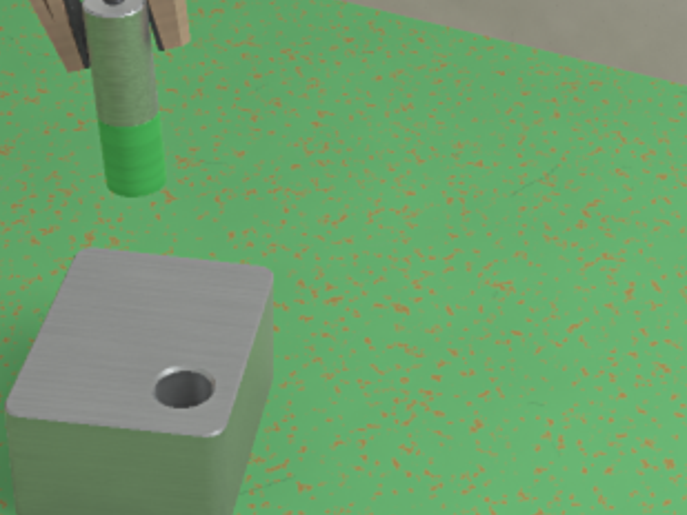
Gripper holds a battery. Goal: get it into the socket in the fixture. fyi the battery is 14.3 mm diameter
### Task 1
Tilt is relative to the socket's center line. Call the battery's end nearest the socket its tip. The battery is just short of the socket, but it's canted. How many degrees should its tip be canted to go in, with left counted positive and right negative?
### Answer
+3.4°
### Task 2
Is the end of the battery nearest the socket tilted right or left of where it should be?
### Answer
right
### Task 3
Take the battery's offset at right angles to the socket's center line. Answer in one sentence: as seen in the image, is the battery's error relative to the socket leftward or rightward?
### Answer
Its error is leftward.
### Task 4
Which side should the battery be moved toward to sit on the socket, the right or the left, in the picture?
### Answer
right
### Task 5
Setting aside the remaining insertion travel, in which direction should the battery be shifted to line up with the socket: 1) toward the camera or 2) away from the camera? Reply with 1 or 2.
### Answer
2
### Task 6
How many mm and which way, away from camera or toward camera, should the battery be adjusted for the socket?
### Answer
13.4 mm away from the camera.
